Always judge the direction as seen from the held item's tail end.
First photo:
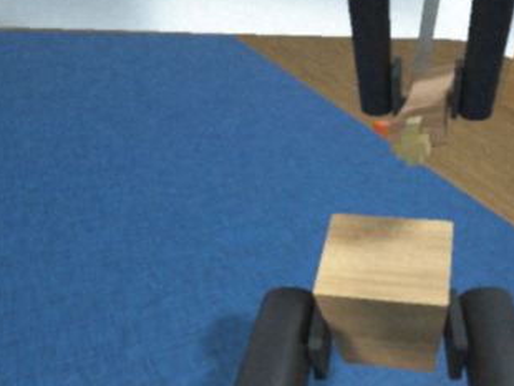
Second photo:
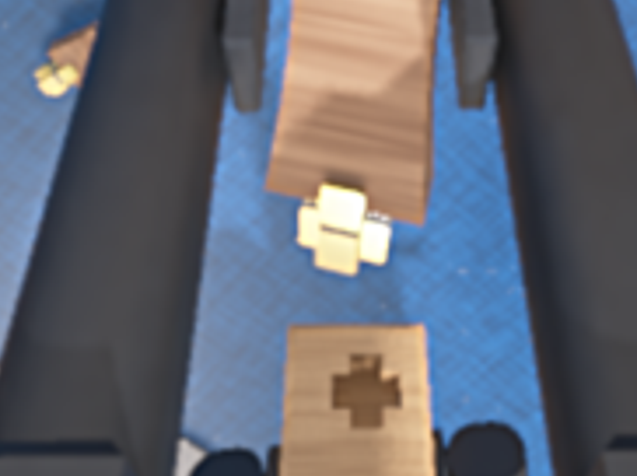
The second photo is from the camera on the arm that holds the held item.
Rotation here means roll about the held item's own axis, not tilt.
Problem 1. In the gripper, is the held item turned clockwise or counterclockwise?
clockwise
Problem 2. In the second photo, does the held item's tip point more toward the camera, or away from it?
away
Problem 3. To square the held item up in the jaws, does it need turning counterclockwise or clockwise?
counterclockwise
